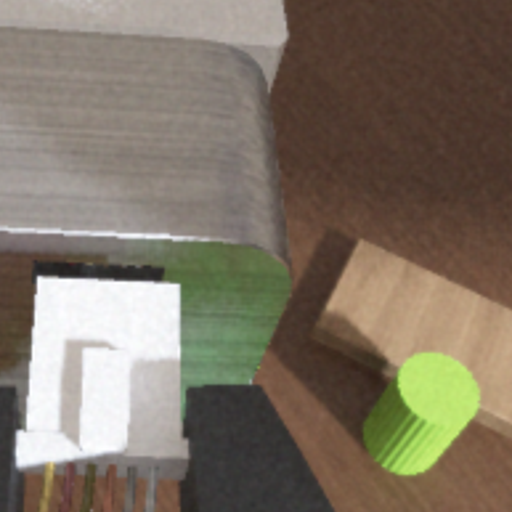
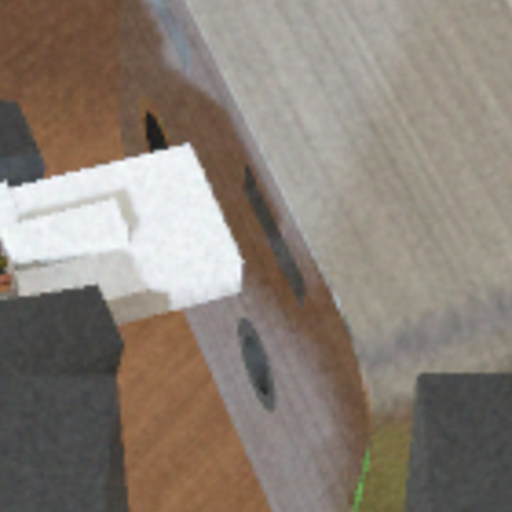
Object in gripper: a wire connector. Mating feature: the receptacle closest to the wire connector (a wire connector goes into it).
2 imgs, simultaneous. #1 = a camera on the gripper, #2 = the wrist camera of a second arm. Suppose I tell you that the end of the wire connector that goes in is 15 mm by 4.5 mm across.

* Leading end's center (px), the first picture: (107, 290)
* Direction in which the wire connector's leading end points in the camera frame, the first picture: [0.03, -0.80, 0.59]
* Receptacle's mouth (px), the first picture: (97, 275)
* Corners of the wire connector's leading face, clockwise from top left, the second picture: (191, 143), (244, 263), (242, 291), (190, 172)
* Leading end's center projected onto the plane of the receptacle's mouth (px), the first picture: (106, 240)
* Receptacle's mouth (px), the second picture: (273, 235)
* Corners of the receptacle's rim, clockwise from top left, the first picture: (33, 260), (165, 266), (160, 289), (31, 283)
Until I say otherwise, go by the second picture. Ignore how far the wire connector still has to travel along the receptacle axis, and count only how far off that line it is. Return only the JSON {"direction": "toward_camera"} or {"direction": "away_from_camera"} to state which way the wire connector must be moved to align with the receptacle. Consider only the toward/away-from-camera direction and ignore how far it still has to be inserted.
{"direction": "away_from_camera"}
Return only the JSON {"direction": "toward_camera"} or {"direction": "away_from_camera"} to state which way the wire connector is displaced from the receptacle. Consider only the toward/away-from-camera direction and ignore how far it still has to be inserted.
{"direction": "toward_camera"}
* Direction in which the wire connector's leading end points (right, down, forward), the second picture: [0.94, -0.23, 0.27]
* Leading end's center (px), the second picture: (216, 216)
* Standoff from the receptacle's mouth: 6.6 mm
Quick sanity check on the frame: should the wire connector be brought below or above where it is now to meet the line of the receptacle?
Below
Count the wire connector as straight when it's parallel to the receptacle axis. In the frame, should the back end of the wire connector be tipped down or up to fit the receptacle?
down
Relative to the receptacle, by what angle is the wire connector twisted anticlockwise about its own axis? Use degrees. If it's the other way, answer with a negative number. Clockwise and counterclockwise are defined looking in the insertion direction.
+3
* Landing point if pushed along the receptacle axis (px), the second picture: (280, 197)
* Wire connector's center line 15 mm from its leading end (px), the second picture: (65, 255)
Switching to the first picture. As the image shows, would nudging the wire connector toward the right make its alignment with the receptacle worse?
Yes
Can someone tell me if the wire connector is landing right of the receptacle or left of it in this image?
It's landing right of it.
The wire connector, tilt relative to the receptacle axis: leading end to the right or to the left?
Right
